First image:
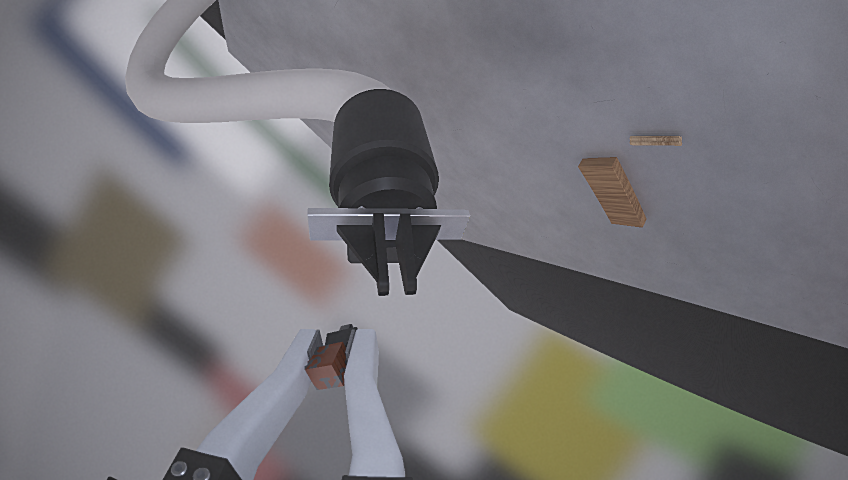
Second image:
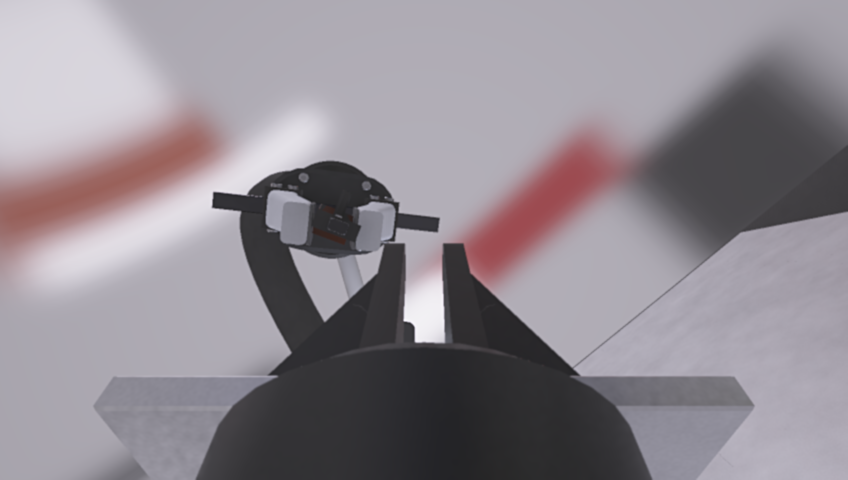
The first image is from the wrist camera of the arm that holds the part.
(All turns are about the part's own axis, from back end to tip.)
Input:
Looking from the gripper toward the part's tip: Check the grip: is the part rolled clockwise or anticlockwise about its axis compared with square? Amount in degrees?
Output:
anticlockwise, 15°
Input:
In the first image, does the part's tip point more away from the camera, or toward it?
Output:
away
